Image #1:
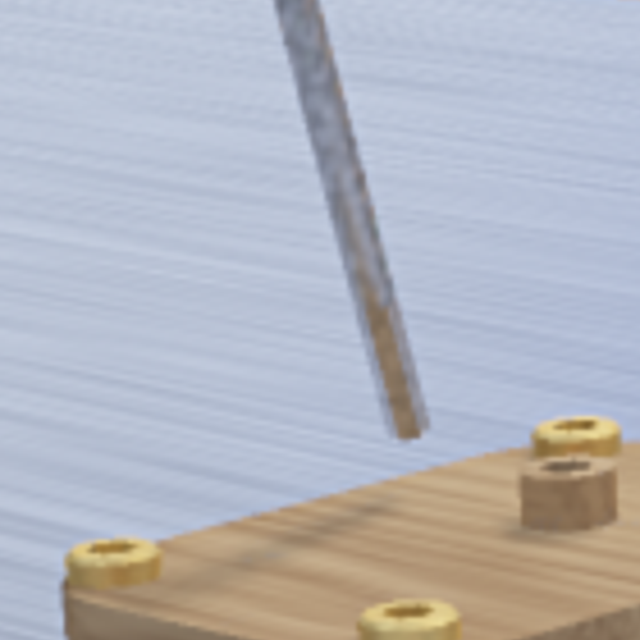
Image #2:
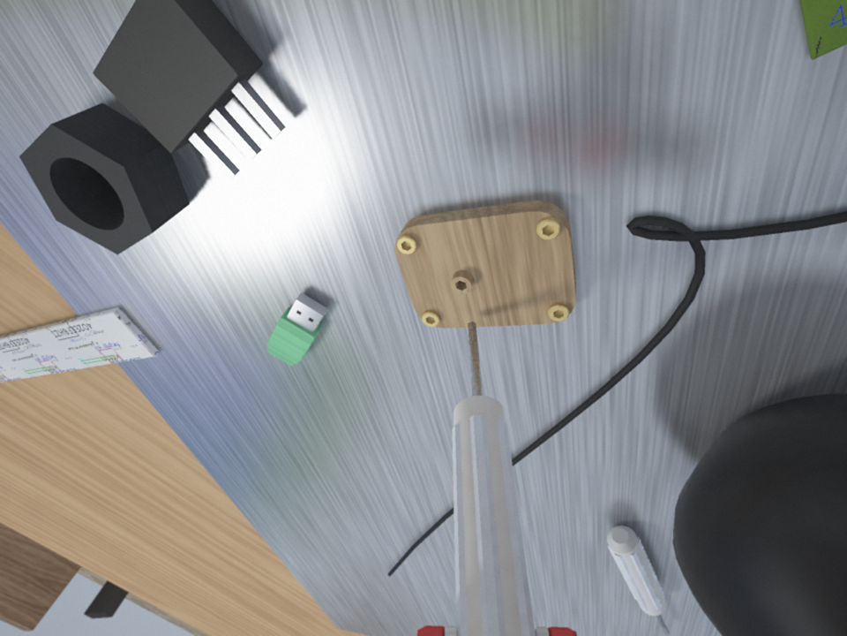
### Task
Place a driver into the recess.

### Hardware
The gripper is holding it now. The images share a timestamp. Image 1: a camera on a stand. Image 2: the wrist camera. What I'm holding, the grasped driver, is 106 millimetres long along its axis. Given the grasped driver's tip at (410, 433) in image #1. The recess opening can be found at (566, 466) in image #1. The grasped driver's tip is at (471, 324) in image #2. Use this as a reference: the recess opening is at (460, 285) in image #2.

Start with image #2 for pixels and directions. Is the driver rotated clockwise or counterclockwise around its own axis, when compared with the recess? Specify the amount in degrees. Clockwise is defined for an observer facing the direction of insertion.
Can't tell exactly from this view: somewhere between 16 degrees clockwise and 14 degrees counterclockwise. I'd look again from closer, or from another side.
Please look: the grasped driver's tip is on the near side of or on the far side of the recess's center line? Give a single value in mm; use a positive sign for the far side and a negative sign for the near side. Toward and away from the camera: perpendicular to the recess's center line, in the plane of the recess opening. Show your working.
Image #2: tip at (471, 324), recess at (460, 285)
Image #1: tip at (410, 433), recess at (566, 466)
Let g be the gap along the axis, d the offset away from image #2's camera, and s the offset to the right in image #2
s ≈ 6.9 mm
In image #2 it looks 11.2 mm out along the axis: 0.61 g + 0.79 d - 0.03 s = 11.2
In image #1 it looks 3.0 mm out along the axis: 0.97 g + 0.21 d - 0.07 s = 3.0
Solving: g = 0.6 mm, d = 14.0 mm
=> 14.0
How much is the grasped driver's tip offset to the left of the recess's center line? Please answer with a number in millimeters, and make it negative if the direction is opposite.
-6.9
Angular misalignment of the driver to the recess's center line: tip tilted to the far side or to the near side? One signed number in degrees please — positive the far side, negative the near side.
5
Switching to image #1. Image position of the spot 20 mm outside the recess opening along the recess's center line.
(548, 174)
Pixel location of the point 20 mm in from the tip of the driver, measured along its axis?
(340, 167)
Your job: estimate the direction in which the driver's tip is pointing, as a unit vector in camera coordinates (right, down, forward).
[0.22, 0.86, 0.47]
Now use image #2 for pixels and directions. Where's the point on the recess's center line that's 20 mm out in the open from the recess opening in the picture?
(447, 326)
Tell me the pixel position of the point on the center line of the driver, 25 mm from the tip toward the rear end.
(476, 378)
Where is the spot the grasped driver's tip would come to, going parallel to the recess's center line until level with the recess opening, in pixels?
(472, 323)
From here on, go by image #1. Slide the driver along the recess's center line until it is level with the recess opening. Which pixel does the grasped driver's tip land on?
(410, 440)
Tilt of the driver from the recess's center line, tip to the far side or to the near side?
Far side
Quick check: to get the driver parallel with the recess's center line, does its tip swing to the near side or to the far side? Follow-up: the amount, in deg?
8 degrees to the near side
